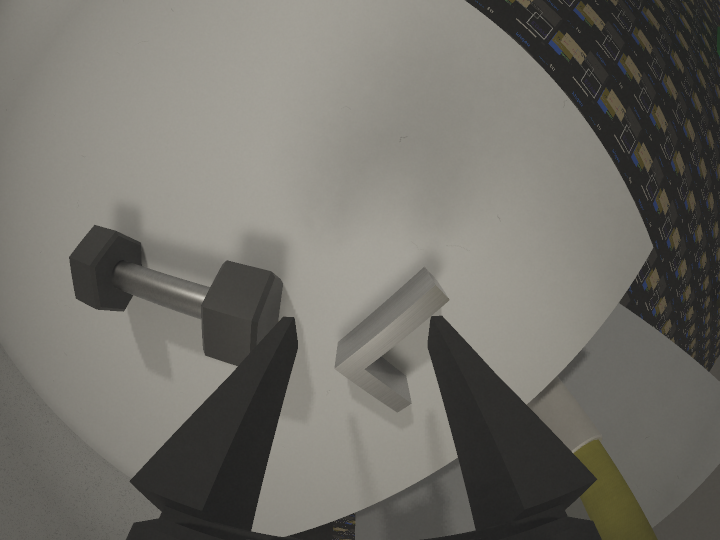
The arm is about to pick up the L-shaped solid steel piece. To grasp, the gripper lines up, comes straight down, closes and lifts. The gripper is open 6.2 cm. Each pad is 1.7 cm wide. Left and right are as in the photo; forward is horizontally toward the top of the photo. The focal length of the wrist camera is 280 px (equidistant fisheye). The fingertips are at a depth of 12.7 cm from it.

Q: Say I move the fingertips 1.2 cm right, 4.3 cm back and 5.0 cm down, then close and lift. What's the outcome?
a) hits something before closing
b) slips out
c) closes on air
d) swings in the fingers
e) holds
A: e

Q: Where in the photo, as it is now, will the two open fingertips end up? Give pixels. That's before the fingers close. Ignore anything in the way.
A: (335, 346) and (424, 344)
